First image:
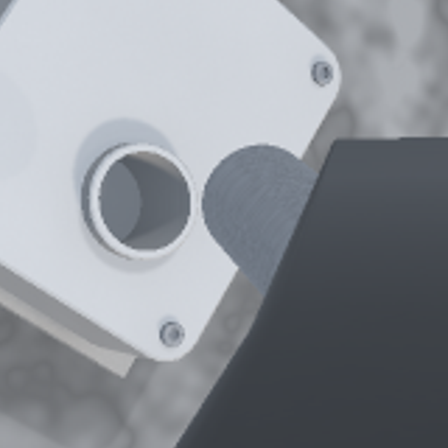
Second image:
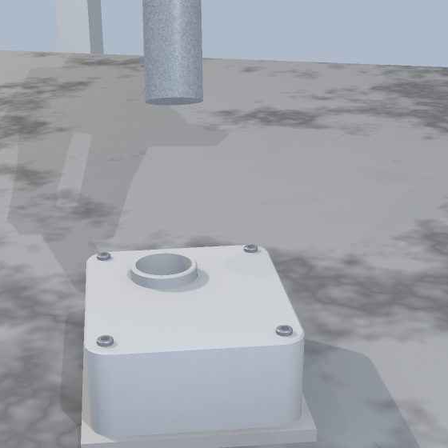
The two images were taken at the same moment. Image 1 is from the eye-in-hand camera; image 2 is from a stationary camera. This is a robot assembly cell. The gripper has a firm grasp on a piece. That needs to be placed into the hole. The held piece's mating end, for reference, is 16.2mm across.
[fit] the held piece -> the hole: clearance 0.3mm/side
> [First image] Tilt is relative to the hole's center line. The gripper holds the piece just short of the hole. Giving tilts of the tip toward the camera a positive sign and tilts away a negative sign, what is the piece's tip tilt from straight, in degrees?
-13°

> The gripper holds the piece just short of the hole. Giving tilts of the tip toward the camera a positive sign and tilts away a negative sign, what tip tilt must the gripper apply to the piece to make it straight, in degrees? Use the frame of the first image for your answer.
+13°

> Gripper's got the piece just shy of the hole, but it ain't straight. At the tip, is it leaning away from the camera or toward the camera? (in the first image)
Away

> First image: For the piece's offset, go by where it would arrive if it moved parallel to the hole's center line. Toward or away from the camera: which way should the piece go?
Away from the camera

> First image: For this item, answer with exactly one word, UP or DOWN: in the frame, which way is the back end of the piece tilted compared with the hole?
DOWN

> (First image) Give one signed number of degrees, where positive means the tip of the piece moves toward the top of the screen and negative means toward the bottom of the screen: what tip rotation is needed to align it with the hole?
-16

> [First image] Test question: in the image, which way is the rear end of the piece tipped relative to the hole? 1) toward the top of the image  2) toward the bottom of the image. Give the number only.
2
